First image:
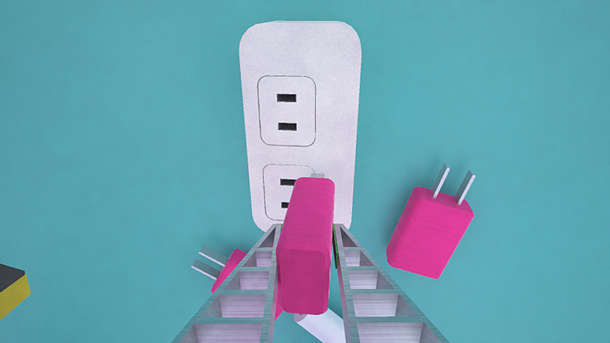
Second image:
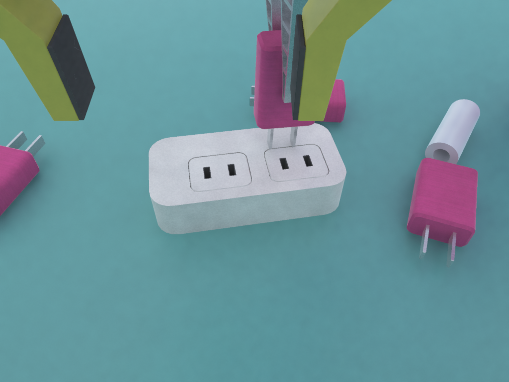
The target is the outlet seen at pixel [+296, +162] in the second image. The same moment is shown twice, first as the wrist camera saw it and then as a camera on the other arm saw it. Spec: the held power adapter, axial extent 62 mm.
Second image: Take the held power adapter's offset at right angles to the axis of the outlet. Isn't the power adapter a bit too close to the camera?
No
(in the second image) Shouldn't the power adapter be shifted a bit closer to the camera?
Yes
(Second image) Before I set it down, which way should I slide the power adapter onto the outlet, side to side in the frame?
Right
